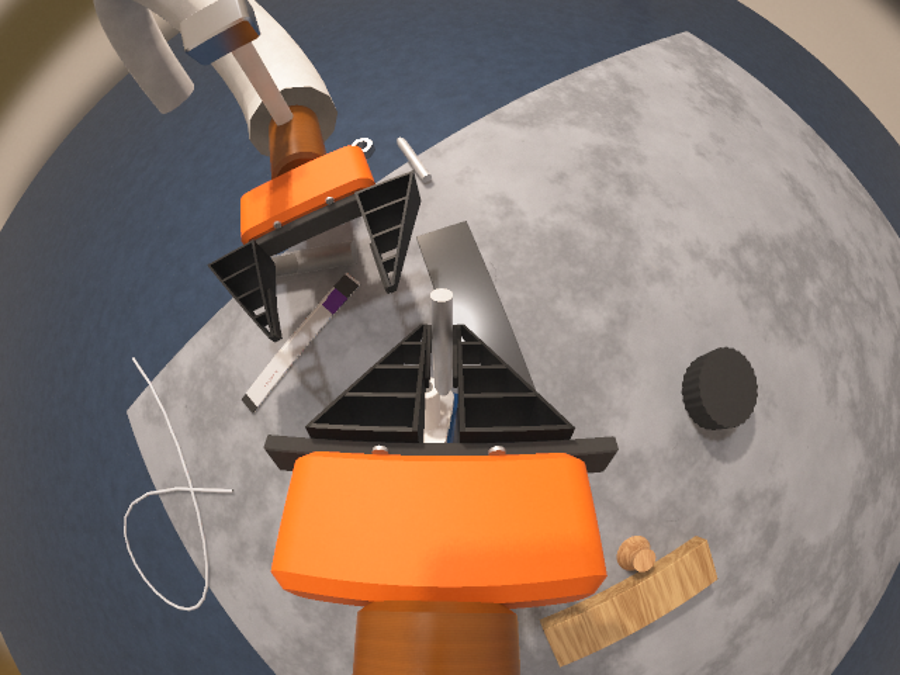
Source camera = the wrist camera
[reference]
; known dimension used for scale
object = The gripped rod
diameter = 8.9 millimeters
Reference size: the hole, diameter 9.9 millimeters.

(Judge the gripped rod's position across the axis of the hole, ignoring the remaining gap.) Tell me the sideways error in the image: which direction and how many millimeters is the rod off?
Right, 9.9 mm
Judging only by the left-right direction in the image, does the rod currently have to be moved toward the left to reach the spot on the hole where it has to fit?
Yes
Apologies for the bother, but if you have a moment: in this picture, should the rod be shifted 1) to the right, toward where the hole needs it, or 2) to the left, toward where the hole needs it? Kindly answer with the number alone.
2
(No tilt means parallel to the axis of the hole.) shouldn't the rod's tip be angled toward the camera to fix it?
yes
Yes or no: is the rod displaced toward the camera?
Yes
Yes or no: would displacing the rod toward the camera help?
No
